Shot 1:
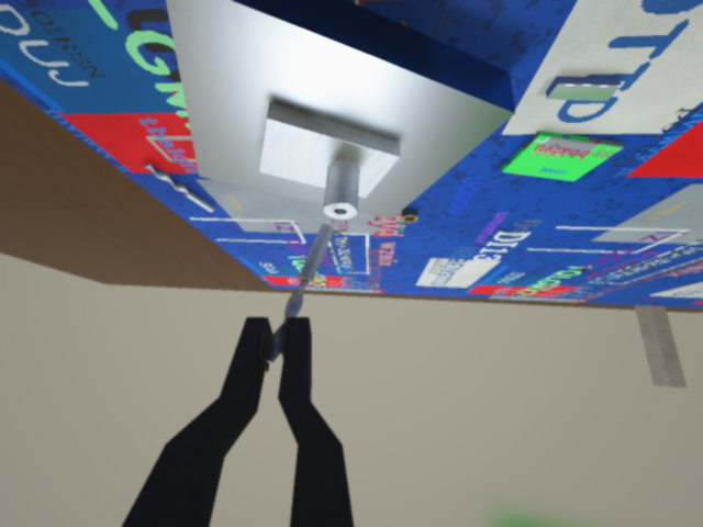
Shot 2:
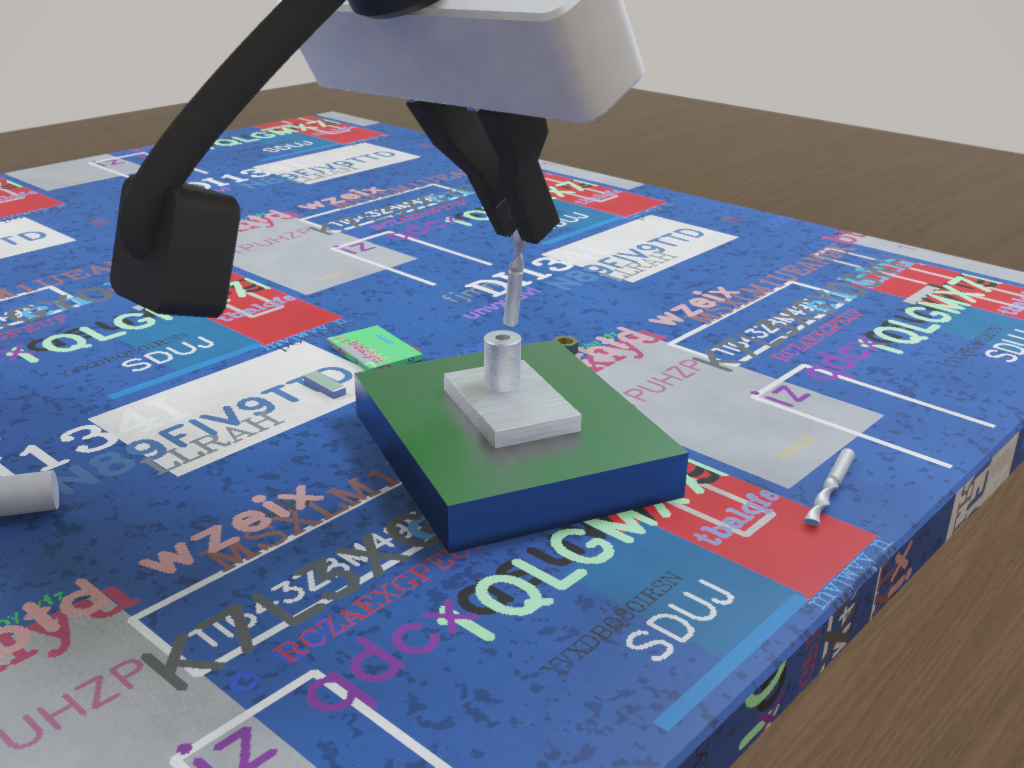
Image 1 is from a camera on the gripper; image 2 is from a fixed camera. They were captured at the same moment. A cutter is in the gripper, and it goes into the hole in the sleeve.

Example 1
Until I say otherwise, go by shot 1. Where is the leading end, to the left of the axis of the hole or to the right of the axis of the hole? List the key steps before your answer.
Leading end at (327, 227), hole at (340, 211)
Gap along the axis ≈ 8.7 mm
Pushed straight in, it lands at (329, 210)
Its miss has a component of 11.1 px to the left
Scale that way ≈ 2.09 px/mm
Offset = 11.1 / 2.09 = 5.3 mm
Answer: Left
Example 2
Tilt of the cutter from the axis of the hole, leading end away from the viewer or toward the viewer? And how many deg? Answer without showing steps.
7 degrees away
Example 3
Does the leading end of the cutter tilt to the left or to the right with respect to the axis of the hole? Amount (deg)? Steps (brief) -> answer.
Leading end at (327, 227)
50 mm back along its center line: (284, 327)
If it were straight, that would be at (317, 336)
The difference has a component of 32.7 px to the left
At about 2.46 px/mm, that's 32.7 / 2.46 = 13.3 mm
Its tail end leans asin(13.3 / 50) = 15° that way, so its leading end points to the right
Answer: 15 degrees right
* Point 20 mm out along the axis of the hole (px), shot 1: (337, 250)
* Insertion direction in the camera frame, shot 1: [0.07, -0.95, 0.32]
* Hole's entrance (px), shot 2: (502, 337)
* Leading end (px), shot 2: (510, 322)
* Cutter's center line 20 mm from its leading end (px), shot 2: (514, 286)
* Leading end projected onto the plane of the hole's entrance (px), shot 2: (510, 341)
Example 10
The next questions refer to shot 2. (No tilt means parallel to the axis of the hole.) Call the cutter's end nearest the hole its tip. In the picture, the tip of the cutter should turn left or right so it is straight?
right
